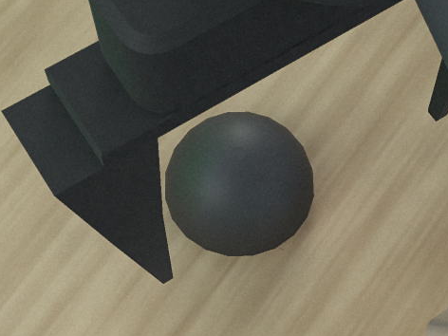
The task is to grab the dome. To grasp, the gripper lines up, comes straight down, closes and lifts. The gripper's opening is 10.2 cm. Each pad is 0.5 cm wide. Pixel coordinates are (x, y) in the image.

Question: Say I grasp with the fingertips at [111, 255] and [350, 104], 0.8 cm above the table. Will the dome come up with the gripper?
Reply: Yes
